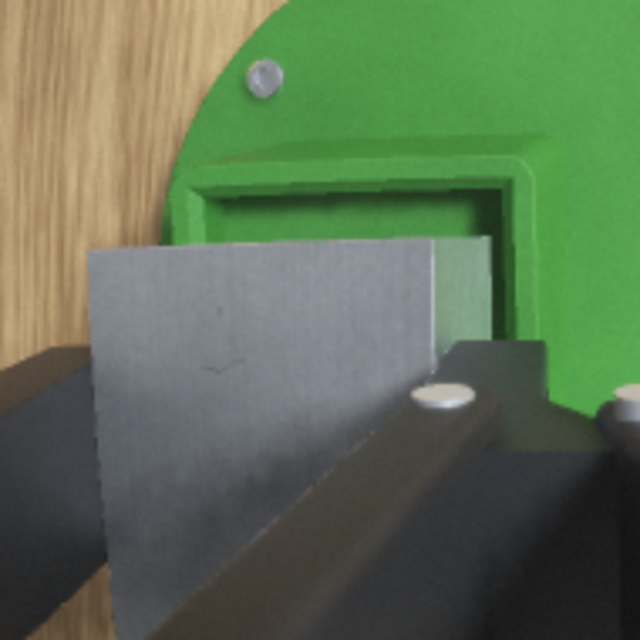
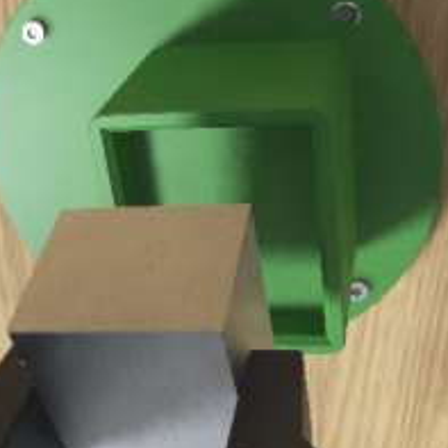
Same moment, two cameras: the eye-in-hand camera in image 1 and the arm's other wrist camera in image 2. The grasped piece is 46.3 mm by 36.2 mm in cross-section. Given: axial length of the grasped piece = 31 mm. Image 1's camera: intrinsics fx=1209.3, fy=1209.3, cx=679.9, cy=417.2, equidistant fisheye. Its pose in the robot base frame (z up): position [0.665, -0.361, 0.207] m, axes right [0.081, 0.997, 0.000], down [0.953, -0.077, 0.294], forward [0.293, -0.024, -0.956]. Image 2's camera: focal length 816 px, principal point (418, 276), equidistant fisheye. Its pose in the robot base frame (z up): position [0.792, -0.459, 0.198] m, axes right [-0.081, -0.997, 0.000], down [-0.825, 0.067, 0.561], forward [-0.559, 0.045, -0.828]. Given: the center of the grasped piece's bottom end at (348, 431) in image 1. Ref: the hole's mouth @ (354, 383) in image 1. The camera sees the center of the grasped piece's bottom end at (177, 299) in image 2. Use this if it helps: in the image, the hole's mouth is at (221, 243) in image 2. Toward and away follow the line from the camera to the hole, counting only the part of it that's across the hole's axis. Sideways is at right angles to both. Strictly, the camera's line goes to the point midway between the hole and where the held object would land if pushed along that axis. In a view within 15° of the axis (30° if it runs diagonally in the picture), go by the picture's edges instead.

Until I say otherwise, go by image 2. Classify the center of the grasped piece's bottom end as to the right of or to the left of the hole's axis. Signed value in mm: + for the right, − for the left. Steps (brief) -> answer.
Leading end at (177, 299), hole at (221, 243)
Gap along the axis ≈ 20.9 mm
Pushed straight in, it lands at (200, 242)
Its miss has a component of 19.5 px to the left
Scale that way ≈ 4.56 px/mm
Offset = 19.5 / 4.56 = 4.3 mm
So: -4.3
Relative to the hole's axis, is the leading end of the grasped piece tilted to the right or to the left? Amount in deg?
Left, 5°
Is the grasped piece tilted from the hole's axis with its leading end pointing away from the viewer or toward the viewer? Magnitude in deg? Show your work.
Leading end at (177, 299)
30 mm back along its center line: (146, 420)
If it were straight, that would be at (137, 403)
The difference has a component of 14.6 px away from the viewer
At about 3.95 px/mm, that's 14.6 / 3.95 = 3.7 mm
Its back end leans asin(3.7 / 30) = 7° that way, so its leading end points toward the viewer
So: Toward, 7°
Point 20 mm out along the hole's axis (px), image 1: (314, 427)
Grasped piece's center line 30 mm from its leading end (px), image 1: (262, 480)
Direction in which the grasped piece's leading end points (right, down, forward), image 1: [0.02, -0.15, 0.99]
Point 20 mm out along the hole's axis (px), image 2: (201, 297)
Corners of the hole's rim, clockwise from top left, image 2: (108, 135), (310, 129), (325, 340), (150, 337)
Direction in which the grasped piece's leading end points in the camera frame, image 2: [-0.02, -0.68, 0.74]
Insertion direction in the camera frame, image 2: [0.00, -0.56, 0.83]
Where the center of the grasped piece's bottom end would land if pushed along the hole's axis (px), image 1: (387, 384)
